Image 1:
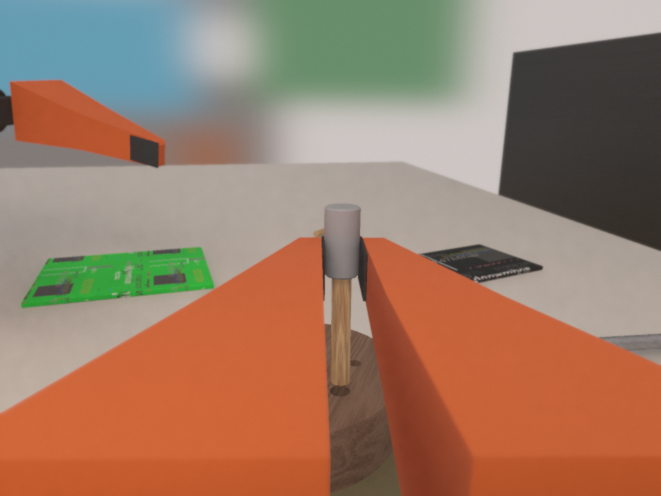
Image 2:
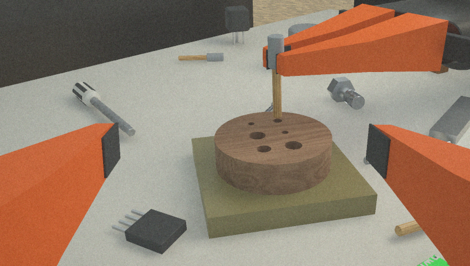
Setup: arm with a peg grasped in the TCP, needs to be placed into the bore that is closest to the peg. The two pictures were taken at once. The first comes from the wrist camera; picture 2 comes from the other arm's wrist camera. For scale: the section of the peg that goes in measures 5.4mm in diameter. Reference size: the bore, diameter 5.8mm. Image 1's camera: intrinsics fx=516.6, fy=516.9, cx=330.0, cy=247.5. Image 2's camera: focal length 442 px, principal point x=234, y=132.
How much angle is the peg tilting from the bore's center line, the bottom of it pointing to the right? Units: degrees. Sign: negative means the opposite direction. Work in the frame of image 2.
1
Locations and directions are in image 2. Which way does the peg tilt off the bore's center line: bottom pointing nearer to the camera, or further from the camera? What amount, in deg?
further, 1°
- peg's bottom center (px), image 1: x=340, y=383
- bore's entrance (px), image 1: x=339, y=390
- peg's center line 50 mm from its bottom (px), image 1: x=342, y=210
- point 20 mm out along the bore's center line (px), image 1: x=341, y=327
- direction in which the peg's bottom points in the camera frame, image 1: [-0.01, 0.97, 0.26]
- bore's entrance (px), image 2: x=277, y=120
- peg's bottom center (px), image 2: x=277, y=117
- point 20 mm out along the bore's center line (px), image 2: x=277, y=90
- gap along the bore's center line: 2.4 mm
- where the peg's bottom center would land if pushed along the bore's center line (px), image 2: x=277, y=120
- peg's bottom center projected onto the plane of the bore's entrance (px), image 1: x=340, y=390
